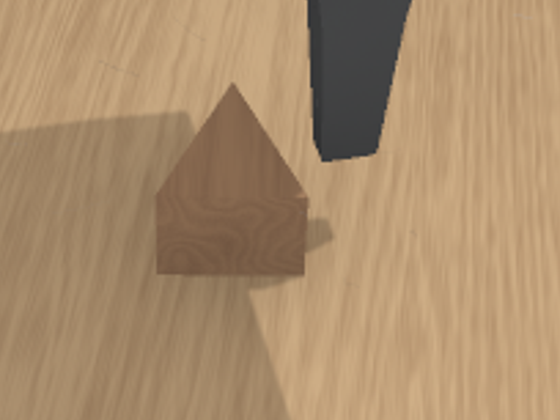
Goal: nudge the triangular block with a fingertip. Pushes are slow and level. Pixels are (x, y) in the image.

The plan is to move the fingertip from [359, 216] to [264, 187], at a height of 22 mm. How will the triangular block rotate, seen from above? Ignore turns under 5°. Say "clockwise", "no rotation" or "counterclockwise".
clockwise
